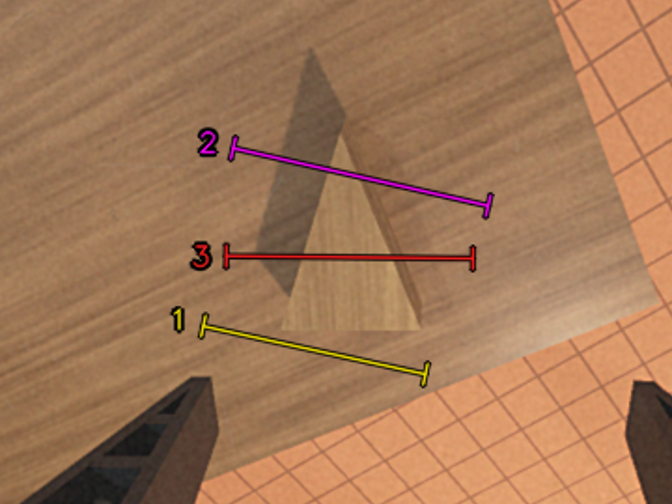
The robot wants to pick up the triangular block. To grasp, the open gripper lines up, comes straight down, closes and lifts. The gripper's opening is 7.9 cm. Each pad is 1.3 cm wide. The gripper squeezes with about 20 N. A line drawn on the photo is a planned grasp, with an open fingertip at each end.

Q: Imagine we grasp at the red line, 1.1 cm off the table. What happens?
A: It's held firmly, and lifts cleanly.
